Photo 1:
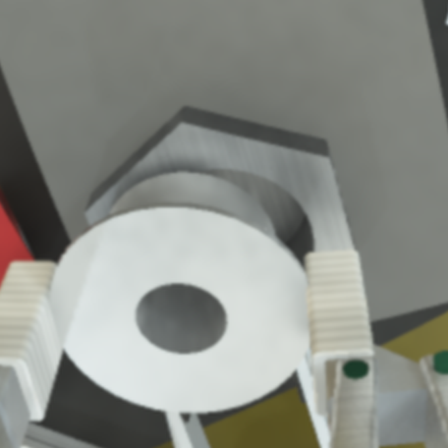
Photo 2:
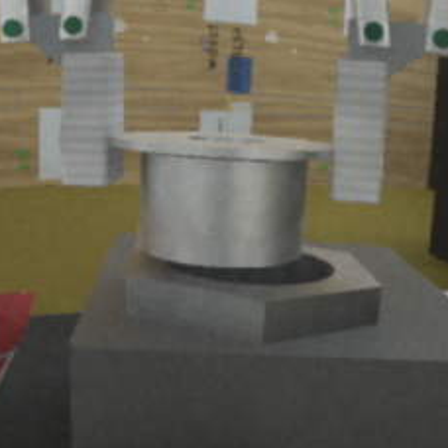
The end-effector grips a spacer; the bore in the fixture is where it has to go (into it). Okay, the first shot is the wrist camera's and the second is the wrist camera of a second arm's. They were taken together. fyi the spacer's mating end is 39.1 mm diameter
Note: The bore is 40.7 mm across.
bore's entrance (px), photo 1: (224, 247)
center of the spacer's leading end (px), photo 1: (189, 248)
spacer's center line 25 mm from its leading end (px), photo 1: (181, 316)
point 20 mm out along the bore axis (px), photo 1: (221, 299)
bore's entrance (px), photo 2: (250, 262)
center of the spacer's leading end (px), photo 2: (219, 247)
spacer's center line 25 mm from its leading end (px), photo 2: (225, 143)
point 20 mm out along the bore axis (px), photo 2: (255, 178)
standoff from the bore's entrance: 2.5 mm
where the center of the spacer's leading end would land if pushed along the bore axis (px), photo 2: (219, 257)
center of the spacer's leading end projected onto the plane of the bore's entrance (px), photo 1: (190, 242)

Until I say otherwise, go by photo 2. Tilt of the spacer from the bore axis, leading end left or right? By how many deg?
0°
